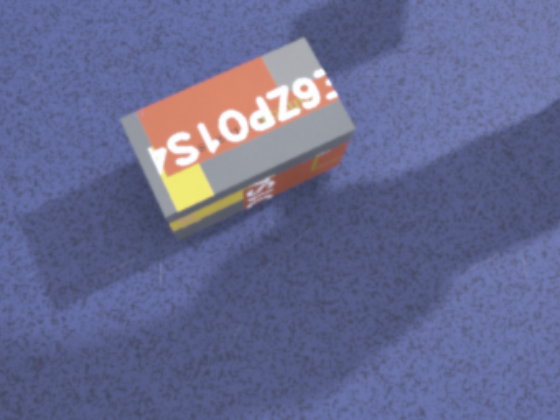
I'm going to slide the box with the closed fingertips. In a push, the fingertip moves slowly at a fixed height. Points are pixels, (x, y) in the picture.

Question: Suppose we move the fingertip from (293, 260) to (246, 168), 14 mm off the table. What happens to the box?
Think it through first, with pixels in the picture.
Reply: In the picture, it goes mostly up.
The center of mass is at (238, 144). Projected to the push's height, it's at (238, 152).
The push's line passes through the center of mass.
Pushing up, through the center of mass, slides it with almost no turn.
Answer: It slides along with almost no turn.
